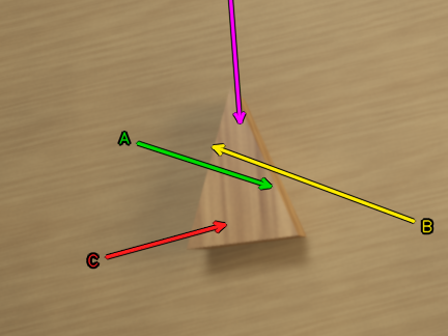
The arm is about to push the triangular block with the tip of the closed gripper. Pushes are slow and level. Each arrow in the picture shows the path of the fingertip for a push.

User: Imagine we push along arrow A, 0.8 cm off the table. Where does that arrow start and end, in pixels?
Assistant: From [138, 143] to [269, 186]

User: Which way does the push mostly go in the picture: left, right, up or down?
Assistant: right

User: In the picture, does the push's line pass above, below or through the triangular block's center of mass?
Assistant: Above it

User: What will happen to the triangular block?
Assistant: It slides, and turns clockwise by about 30° (seen from above).
